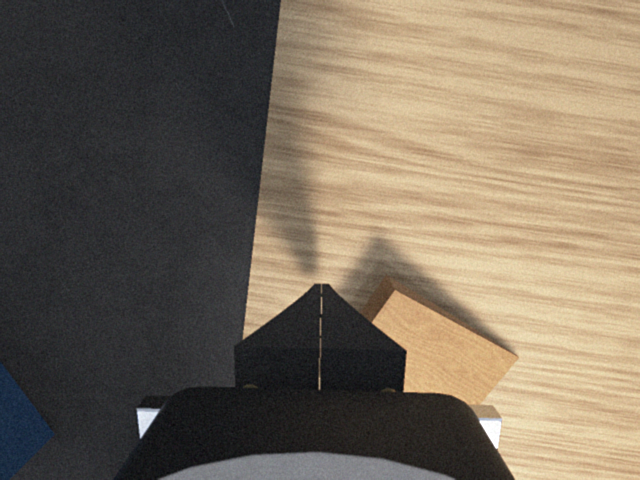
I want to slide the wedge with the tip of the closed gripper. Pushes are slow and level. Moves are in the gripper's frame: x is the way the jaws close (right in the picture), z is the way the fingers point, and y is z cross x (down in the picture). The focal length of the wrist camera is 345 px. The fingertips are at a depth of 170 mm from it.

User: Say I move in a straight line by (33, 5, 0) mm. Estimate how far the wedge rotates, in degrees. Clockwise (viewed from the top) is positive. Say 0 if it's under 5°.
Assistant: 7
